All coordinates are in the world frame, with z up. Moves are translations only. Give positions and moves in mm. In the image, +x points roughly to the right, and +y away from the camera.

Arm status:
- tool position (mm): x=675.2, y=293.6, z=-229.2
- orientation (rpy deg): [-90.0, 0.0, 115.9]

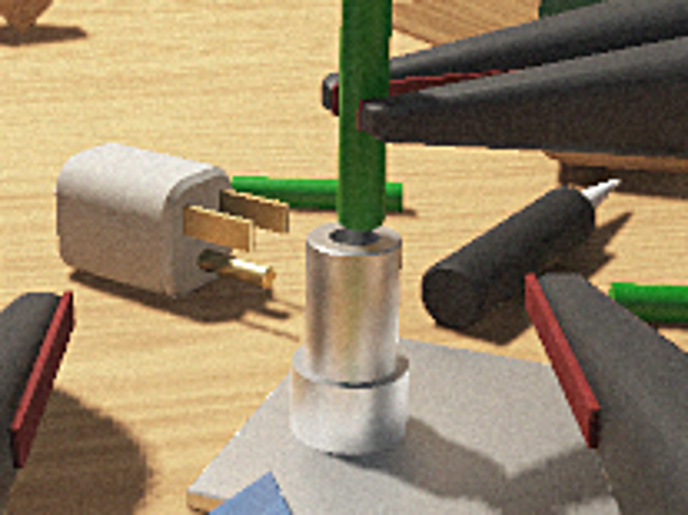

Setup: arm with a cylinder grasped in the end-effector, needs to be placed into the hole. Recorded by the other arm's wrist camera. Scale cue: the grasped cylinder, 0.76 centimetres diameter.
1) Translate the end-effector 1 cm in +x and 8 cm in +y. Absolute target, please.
x=685.2, y=373.6, z=-229.2
